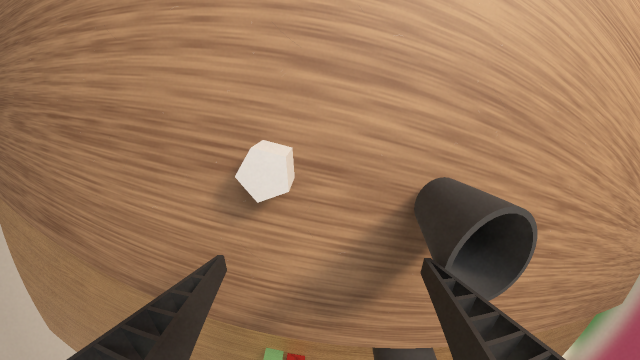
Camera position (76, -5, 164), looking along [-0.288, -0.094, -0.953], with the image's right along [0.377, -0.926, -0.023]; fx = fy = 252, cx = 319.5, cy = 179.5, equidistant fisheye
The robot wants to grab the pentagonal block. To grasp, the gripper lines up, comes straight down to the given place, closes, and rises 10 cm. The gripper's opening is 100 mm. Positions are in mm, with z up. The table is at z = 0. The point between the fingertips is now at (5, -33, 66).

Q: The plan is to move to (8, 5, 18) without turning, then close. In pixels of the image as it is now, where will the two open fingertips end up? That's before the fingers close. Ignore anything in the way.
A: (200, 196) and (349, 200)

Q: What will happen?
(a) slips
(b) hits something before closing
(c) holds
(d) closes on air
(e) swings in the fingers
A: a

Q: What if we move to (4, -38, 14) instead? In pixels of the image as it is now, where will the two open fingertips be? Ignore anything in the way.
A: (257, 223) and (402, 225)

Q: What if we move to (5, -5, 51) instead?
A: (191, 228) and (370, 235)
